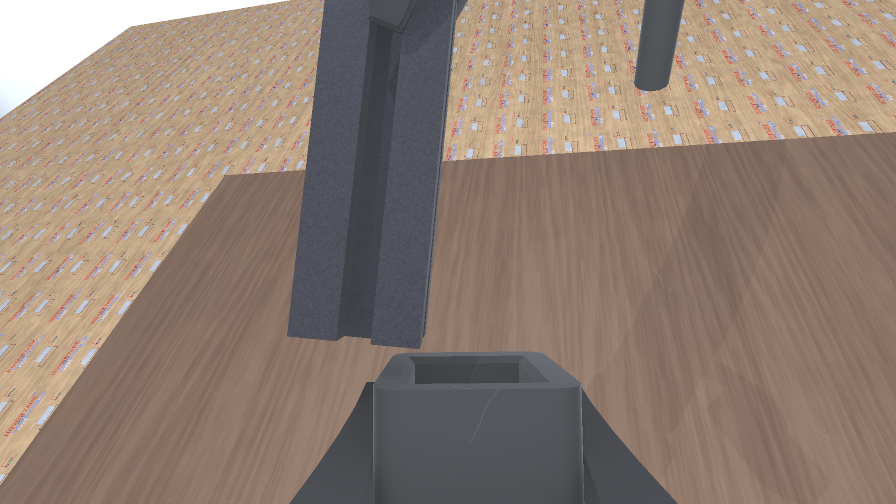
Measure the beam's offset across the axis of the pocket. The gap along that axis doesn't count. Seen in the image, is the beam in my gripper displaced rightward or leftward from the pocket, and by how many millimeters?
Leftward, 26.7 mm
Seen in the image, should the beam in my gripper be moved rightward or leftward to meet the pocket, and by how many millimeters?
Rightward, 26.7 mm
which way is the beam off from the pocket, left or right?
left
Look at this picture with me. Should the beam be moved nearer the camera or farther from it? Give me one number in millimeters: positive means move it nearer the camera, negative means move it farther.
+2.0 mm
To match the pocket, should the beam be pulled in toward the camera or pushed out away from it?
Pulled in
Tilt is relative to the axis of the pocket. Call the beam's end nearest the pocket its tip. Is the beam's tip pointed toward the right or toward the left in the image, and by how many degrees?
Toward the left, 6°
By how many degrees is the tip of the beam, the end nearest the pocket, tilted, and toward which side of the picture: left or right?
6° to the left
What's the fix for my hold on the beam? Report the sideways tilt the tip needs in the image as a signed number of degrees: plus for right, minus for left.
6°
